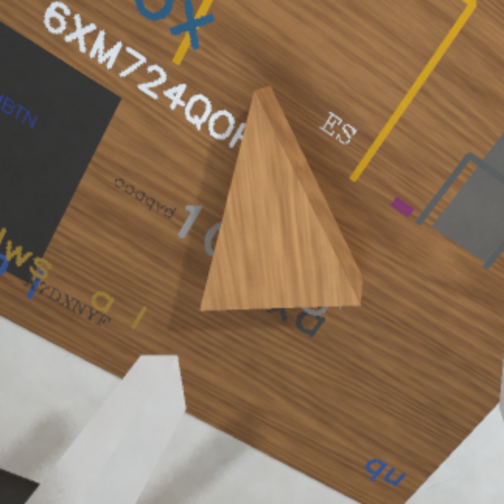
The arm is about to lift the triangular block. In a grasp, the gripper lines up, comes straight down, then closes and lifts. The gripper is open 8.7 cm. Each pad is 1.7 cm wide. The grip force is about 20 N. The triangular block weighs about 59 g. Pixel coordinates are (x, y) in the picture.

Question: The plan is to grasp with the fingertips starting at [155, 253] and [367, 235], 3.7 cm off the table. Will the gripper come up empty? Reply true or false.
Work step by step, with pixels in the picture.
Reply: Way in: clear.
Between the pads: nothing. They close 0.7 cm short of it.
Answer: true
